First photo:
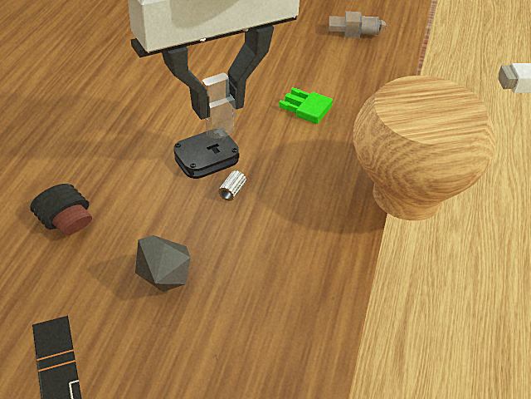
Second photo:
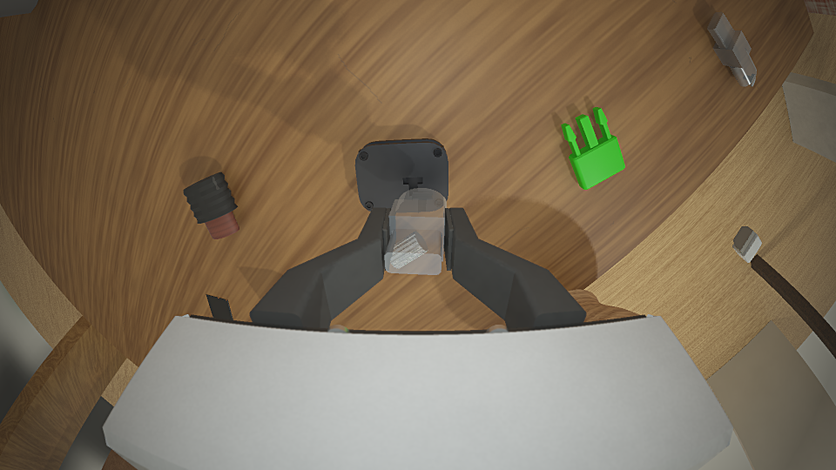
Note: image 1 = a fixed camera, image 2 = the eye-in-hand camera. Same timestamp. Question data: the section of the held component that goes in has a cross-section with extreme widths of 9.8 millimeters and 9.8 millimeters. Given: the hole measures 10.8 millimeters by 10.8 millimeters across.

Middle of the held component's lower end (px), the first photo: x=221, y=138
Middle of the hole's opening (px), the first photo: x=214, y=149
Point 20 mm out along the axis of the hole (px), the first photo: x=214, y=131
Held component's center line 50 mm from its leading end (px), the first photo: x=216, y=91
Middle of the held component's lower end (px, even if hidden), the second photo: x=423, y=197
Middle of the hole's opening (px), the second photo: x=413, y=186
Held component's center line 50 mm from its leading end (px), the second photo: x=415, y=246
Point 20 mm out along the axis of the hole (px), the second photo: x=411, y=200
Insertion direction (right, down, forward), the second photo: [0.02, -0.48, 0.88]
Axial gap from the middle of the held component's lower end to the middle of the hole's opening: 11.0 mm
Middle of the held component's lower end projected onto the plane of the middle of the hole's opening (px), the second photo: x=423, y=190
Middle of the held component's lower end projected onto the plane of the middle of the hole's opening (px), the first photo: x=221, y=148

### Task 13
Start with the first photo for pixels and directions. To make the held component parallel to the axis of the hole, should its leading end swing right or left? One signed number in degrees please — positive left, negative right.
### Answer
2.8

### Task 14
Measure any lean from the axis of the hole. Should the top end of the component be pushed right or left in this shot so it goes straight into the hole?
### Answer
Right.

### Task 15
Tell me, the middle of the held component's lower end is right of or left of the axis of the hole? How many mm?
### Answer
Right, 5.9 mm

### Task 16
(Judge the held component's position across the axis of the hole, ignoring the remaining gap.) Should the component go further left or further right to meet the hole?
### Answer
left

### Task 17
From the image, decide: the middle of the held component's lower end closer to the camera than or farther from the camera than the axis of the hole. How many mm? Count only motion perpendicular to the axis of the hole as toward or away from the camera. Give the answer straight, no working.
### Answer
Farther, 0.6 mm

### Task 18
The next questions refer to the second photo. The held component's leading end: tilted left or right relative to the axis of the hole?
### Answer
Right
